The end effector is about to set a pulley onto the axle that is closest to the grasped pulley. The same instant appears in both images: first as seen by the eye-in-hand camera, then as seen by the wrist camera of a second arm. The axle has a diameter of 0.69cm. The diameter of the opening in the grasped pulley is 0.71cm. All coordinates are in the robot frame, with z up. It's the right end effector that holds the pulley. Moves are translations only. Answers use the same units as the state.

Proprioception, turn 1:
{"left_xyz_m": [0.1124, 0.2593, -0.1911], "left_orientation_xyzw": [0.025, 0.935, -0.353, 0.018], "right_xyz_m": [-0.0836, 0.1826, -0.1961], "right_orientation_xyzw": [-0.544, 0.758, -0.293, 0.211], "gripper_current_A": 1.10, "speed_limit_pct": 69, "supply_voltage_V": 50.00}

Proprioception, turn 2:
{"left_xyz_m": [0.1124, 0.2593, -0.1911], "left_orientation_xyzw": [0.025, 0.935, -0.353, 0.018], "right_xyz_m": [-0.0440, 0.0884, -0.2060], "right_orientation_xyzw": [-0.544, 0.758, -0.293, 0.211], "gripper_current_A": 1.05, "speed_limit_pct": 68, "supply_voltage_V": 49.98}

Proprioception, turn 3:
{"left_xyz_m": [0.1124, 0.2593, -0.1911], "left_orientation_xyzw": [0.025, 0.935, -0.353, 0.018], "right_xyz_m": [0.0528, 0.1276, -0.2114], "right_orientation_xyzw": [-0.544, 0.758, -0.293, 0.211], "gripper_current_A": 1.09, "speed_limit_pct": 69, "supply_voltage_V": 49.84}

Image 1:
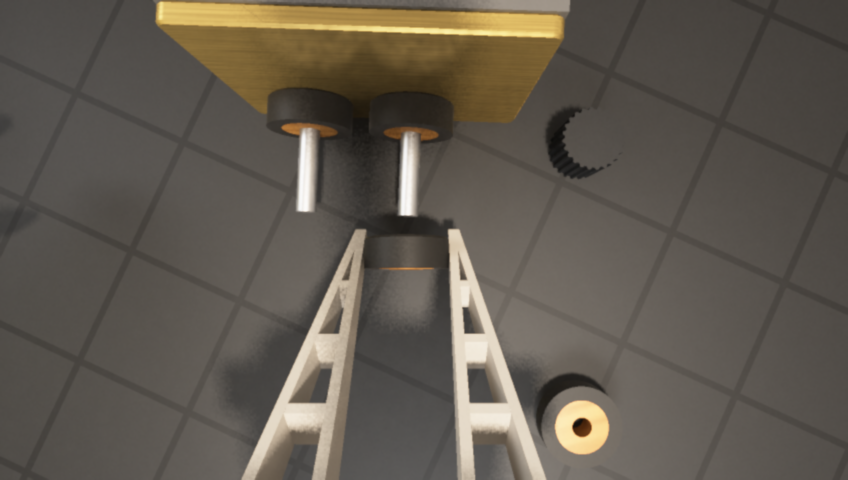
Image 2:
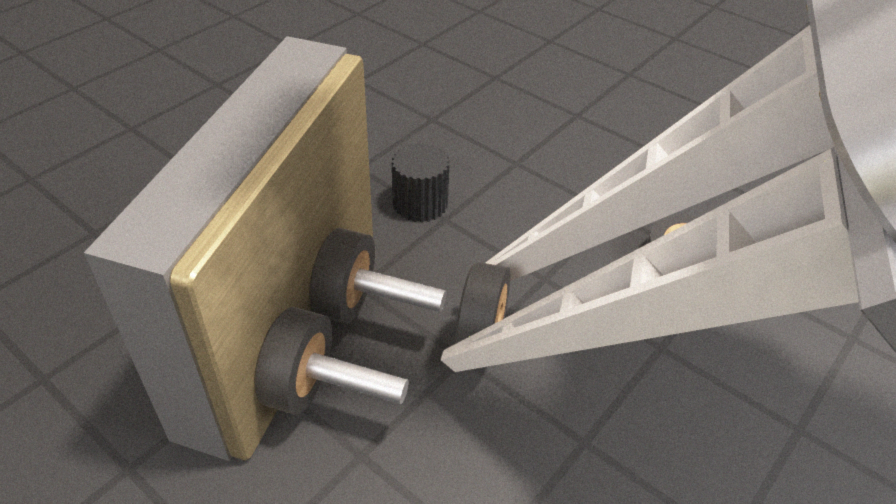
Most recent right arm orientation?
[-0.544, 0.758, -0.293, 0.211]
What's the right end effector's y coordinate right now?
0.1276 m
